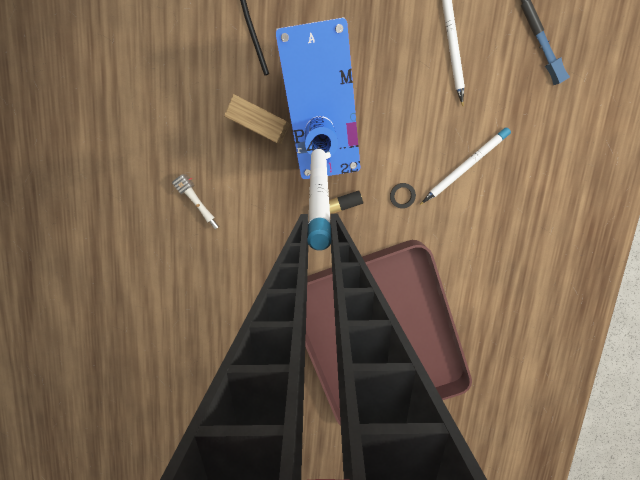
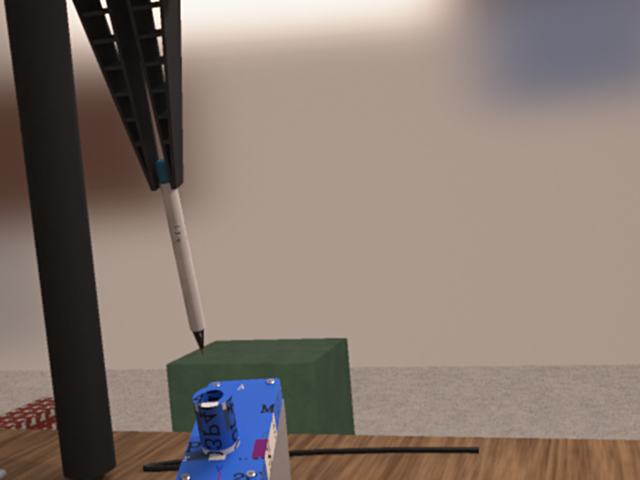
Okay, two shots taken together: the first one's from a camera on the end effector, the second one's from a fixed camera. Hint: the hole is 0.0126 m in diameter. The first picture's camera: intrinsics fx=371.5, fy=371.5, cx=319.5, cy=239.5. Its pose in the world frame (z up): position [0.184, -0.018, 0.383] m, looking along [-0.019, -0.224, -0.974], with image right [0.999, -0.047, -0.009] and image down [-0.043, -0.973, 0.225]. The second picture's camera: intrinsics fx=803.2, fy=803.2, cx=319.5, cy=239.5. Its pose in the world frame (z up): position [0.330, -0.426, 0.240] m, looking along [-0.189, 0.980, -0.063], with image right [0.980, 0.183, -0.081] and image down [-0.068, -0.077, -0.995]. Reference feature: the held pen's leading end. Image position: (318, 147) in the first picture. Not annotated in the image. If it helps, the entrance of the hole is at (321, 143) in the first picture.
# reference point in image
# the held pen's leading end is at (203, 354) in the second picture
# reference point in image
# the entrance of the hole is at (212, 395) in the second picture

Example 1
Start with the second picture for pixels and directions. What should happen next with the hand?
Shift the held pen 5 mm closer to the camera. Then guide it straight in.
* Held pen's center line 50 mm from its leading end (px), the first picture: (318, 177)
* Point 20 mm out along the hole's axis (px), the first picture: (322, 152)
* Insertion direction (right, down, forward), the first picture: [-0.04, -0.50, 0.86]
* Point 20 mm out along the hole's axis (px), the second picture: (206, 364)
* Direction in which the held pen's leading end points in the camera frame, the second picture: [0.13, 0.93, 0.35]
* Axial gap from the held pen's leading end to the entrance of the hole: 24 mm
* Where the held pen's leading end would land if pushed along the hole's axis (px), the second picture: (209, 391)
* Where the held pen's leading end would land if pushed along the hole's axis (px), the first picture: (317, 137)

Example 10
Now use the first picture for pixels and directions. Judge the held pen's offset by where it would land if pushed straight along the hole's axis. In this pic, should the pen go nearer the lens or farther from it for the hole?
Farther

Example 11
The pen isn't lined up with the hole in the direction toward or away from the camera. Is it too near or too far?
Too near
